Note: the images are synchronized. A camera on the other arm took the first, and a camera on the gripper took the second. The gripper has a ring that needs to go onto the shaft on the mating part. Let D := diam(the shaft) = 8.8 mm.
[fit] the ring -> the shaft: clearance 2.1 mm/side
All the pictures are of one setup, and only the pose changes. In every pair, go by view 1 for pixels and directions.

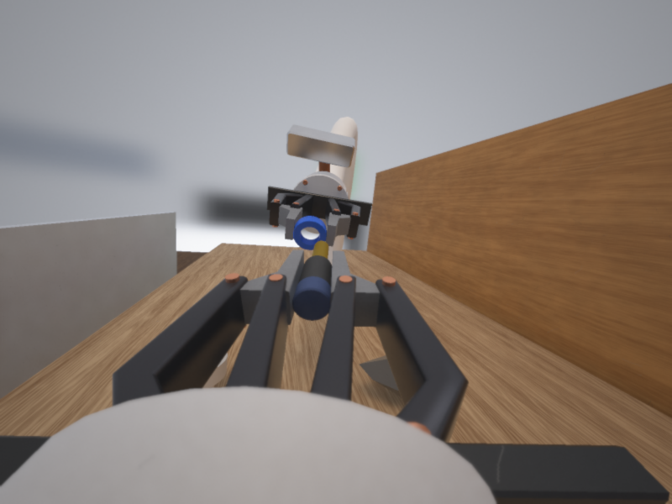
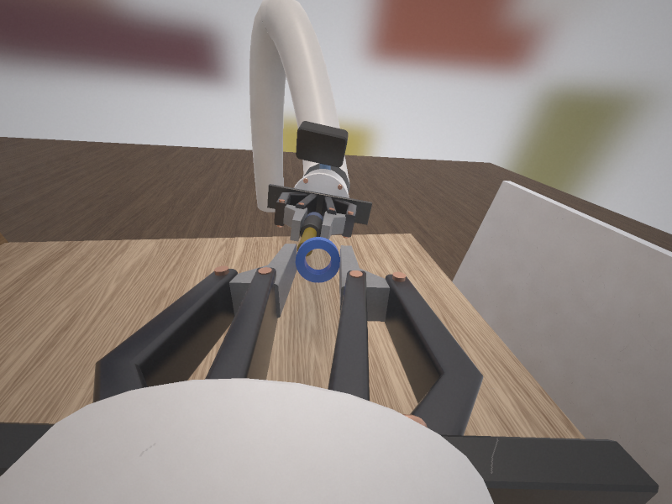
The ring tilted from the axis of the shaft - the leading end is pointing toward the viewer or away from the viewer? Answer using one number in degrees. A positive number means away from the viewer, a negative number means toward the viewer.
9
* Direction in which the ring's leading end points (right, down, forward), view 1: [0.03, 0.52, -0.85]

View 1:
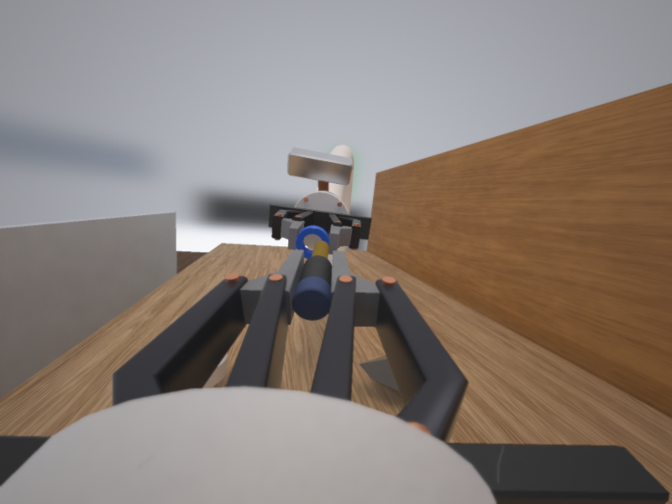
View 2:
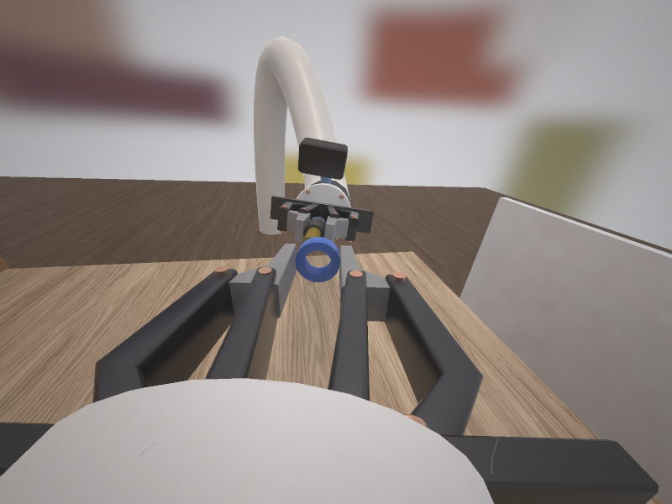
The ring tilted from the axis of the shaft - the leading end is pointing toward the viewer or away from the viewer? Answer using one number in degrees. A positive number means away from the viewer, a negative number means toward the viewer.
-7
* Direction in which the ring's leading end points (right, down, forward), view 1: [0.01, 0.26, -0.97]

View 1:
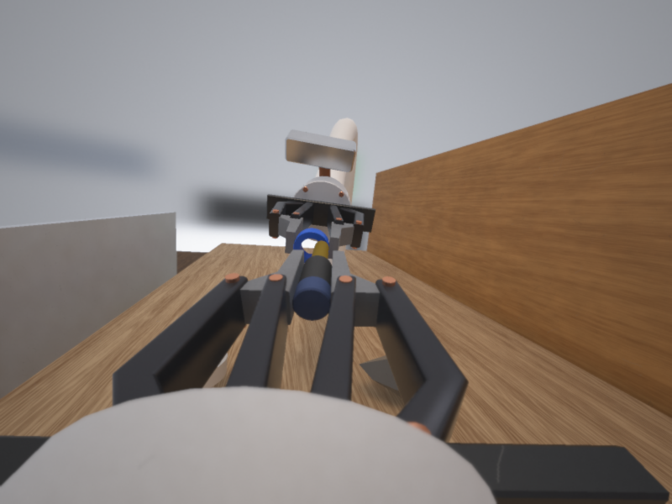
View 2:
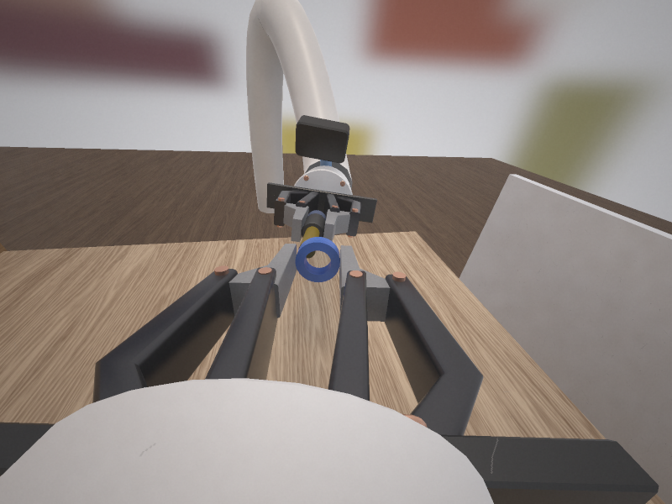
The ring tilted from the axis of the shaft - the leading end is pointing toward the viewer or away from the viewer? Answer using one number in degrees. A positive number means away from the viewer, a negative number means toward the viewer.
0
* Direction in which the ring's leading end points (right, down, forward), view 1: [0.01, 0.37, -0.93]

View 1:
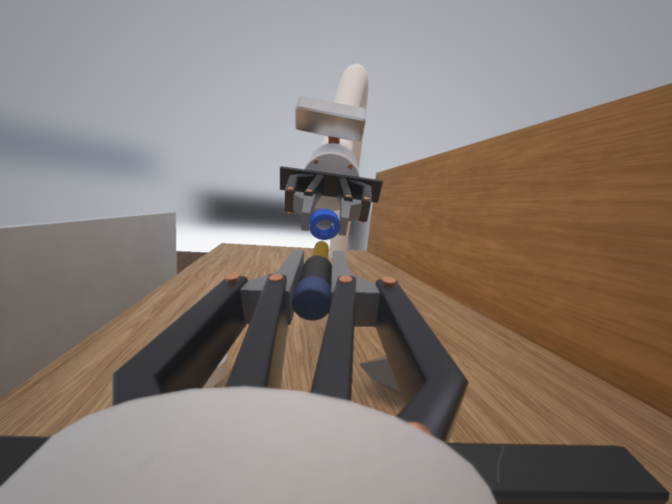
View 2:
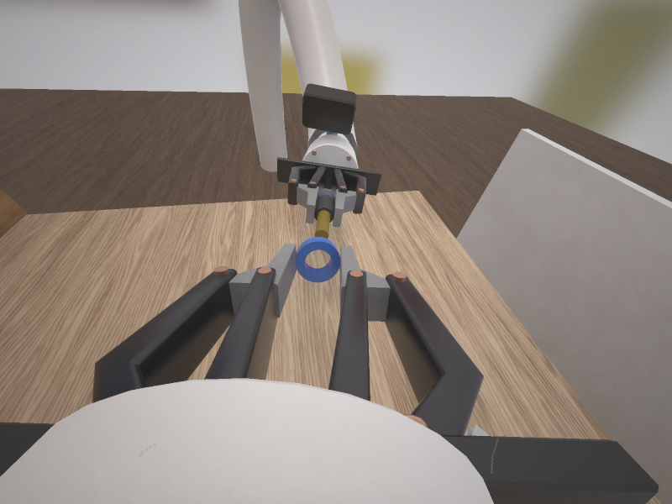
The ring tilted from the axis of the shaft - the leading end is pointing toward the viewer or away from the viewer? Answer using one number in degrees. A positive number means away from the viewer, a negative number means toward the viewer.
15
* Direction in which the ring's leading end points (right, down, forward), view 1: [0.10, 0.61, -0.79]

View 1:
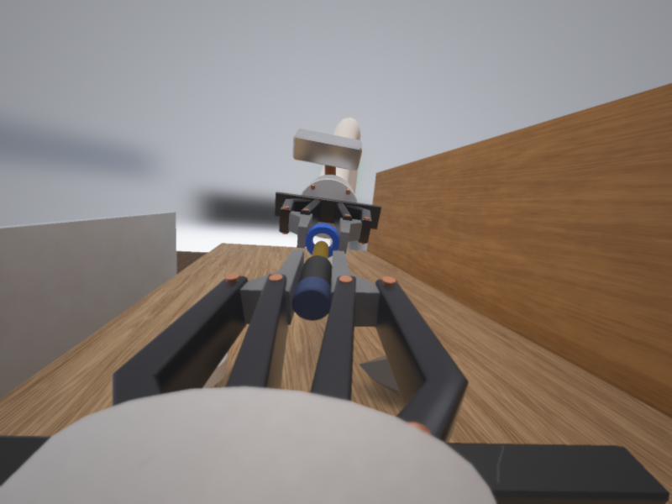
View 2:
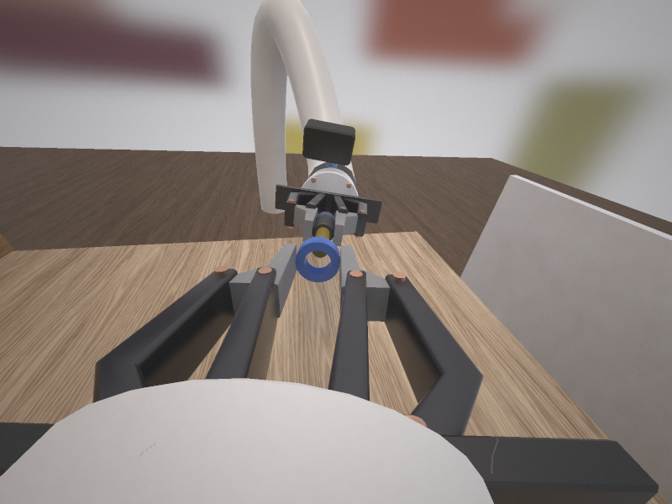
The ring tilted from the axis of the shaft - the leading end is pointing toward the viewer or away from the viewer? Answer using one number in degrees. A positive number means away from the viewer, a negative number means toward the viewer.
0
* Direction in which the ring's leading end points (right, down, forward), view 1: [0.00, 0.37, -0.93]
